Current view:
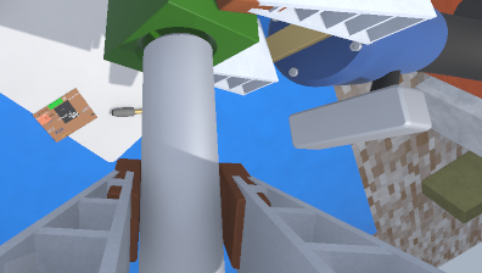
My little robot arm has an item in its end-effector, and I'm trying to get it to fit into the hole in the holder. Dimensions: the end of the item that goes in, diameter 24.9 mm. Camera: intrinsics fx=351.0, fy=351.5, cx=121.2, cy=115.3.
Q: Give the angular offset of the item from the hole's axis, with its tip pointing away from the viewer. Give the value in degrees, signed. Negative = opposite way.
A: 0
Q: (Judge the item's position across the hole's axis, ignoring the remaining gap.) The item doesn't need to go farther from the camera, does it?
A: Yes, it does.
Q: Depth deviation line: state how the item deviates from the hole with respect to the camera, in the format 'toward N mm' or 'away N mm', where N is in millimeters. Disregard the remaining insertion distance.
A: toward 2.6 mm
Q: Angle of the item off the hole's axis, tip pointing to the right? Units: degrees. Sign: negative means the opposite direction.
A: -1
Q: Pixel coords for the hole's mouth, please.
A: [175, 50]
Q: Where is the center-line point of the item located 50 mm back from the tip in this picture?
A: [179, 185]
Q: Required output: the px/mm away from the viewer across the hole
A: 1.4
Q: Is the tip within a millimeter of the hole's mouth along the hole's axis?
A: yes
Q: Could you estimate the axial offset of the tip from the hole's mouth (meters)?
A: 0.0009 m
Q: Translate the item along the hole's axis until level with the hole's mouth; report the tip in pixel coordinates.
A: [177, 46]
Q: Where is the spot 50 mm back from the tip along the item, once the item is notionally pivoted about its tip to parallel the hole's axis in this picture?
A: [176, 185]
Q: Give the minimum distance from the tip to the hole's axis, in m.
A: 0.0027 m
